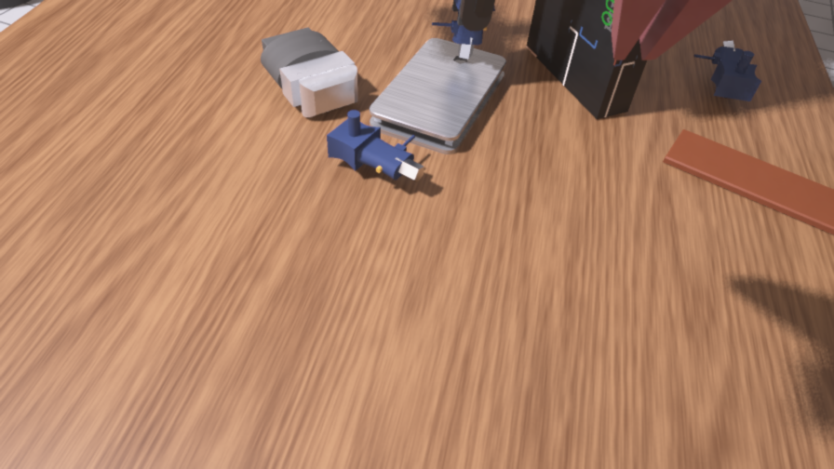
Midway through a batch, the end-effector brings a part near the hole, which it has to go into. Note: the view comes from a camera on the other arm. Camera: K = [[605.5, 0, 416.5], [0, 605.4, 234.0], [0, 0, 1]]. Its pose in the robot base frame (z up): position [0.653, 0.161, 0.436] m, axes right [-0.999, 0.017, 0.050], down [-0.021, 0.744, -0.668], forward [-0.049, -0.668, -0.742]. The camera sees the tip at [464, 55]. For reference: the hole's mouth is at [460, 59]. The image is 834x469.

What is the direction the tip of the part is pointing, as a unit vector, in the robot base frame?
[0.07, 0.06, -1.00]

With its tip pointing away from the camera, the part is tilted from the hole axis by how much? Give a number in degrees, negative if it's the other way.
-4

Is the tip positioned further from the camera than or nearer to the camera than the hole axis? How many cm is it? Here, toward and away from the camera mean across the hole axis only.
0.0 cm

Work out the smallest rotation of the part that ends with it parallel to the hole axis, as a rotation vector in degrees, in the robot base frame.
[-4, 4, 0]

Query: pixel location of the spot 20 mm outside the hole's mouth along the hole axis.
[465, 16]

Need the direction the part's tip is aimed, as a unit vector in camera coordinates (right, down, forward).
[-0.12, 0.71, 0.69]

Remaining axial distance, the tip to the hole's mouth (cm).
0.3 cm

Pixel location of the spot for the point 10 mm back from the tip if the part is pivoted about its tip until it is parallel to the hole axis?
[467, 34]

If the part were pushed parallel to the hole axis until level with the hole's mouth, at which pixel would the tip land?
[463, 60]

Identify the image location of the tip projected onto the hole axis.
[461, 54]
